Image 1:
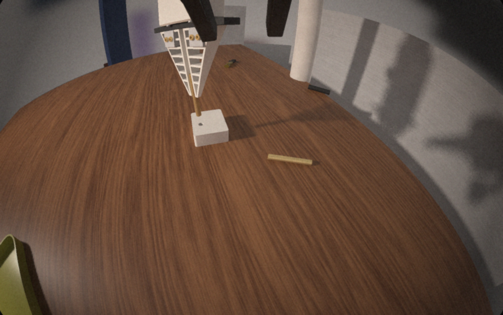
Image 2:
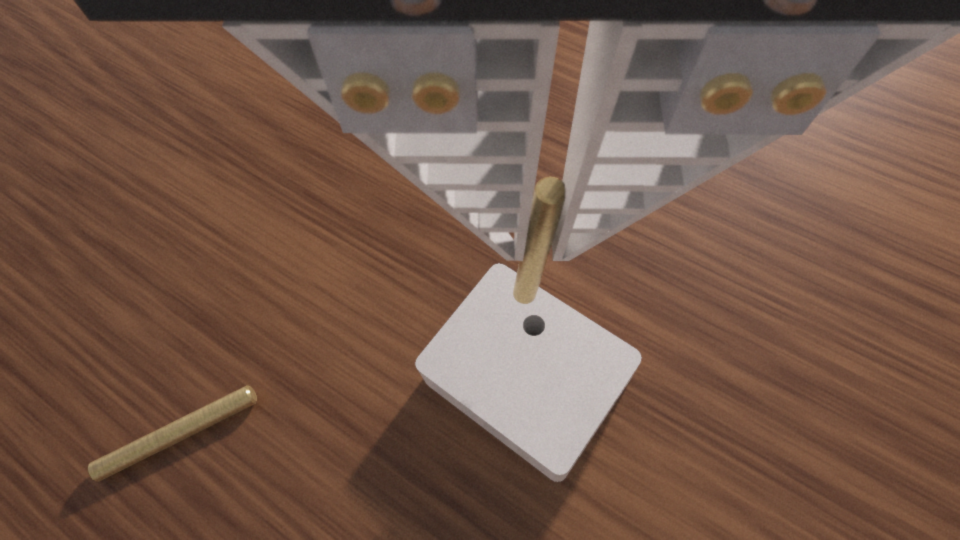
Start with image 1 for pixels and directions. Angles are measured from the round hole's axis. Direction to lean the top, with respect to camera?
Toward the camera.
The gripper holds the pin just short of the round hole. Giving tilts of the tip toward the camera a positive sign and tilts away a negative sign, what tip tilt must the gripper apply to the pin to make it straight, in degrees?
-5°
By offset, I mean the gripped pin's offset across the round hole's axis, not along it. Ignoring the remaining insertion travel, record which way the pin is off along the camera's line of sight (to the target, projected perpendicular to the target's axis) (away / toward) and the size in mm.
Toward, 3.8 mm
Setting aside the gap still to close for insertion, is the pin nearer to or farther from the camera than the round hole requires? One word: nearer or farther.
nearer
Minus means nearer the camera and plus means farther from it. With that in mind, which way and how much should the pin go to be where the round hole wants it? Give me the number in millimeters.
+3.8 mm
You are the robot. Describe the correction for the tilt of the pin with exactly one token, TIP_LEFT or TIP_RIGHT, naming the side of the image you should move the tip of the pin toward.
TIP_LEFT
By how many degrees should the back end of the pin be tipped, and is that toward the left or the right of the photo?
4°, toward the right.
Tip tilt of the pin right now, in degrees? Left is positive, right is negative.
-4°
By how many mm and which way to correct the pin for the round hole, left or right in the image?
1.0 mm right
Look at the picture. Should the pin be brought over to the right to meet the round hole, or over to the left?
right
